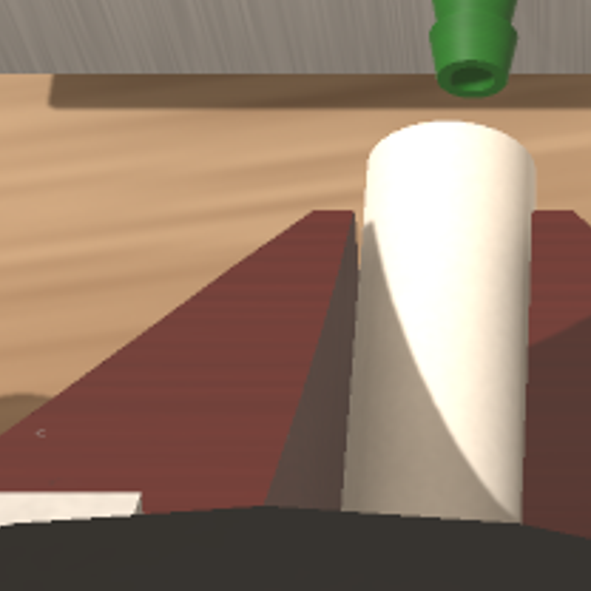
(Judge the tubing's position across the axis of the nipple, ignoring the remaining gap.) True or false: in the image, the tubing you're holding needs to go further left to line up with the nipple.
False

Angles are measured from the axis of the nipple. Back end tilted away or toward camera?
toward

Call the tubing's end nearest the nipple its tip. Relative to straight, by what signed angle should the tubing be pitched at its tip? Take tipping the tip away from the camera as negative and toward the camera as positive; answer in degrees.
+3.9°
